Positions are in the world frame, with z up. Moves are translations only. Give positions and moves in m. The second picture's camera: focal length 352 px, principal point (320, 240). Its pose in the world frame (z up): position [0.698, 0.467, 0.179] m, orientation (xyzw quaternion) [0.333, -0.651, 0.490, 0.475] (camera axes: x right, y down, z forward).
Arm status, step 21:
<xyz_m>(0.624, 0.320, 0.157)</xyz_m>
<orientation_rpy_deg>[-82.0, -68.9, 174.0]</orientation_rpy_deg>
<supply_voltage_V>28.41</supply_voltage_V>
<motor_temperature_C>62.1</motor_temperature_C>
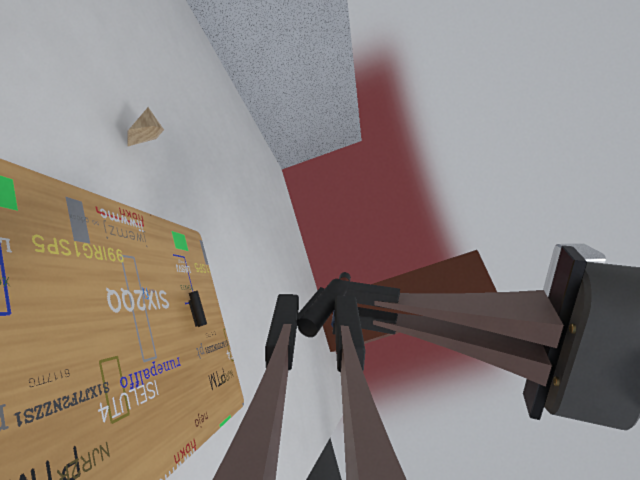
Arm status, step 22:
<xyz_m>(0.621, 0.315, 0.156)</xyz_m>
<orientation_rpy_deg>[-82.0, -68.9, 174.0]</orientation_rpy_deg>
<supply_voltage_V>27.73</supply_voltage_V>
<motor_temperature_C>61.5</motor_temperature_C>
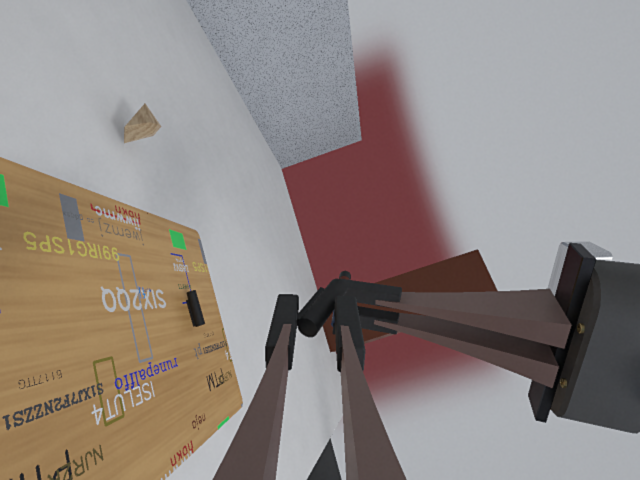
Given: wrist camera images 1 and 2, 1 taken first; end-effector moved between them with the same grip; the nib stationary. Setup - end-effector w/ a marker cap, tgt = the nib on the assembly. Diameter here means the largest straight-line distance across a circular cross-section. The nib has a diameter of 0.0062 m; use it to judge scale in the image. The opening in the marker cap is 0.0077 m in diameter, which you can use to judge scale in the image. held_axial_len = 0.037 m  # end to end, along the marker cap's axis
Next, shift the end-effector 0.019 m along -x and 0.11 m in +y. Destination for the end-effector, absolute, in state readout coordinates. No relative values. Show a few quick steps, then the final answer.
Now at (0.621, 0.315, 0.156)
Move by (-0.019, 0.110, 0.000)
x: 0.621 - 0.019 = 0.602
y: 0.315 + 0.110 = 0.425
z: 0.156 + 0.000 = 0.156
Answer: (0.602, 0.425, 0.156)

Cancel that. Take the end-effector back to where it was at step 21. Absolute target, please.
(0.624, 0.320, 0.157)

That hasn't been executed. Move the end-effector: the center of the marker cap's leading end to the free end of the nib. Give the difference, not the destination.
(-0.028, -0.004, -0.012)

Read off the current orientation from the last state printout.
[-82.0, -68.9, 174.0]
